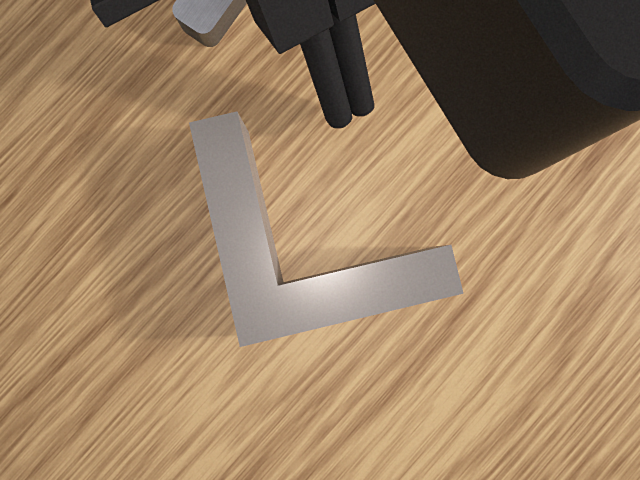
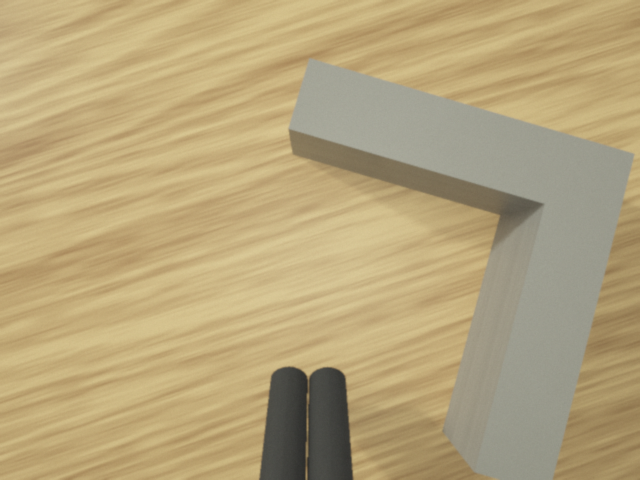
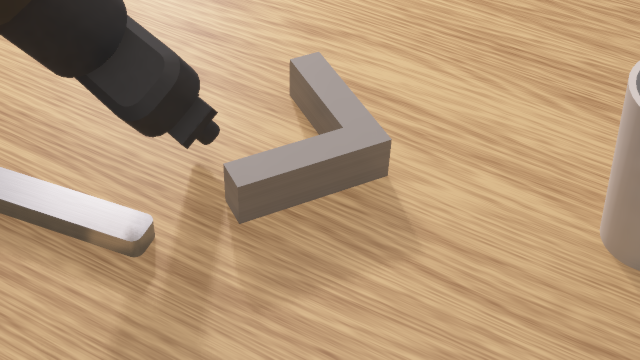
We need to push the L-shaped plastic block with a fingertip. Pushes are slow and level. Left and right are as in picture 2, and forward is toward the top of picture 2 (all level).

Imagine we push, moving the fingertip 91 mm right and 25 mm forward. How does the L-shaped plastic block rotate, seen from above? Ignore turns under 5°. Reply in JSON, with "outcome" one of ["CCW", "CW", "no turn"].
{"outcome": "CCW"}

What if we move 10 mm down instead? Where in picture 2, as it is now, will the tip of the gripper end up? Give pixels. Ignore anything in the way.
(308, 370)
